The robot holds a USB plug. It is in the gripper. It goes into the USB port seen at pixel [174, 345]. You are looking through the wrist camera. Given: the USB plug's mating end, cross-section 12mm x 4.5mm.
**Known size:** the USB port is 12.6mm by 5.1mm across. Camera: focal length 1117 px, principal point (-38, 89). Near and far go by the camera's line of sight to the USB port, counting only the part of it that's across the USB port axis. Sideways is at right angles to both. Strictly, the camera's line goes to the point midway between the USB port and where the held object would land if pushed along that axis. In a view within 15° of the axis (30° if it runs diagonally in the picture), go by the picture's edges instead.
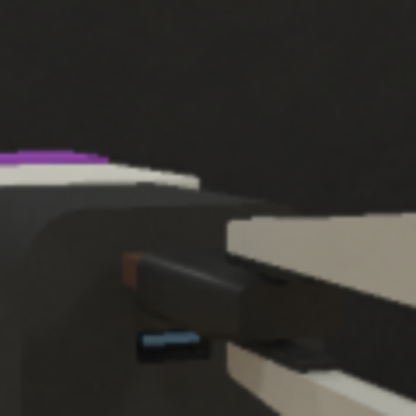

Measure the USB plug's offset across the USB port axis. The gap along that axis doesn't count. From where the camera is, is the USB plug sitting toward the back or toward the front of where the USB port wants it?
front
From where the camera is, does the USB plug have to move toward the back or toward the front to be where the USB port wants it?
back
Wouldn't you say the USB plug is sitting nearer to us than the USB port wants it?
Yes
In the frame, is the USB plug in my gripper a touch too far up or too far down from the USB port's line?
up
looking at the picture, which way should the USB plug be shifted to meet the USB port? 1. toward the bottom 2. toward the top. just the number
1
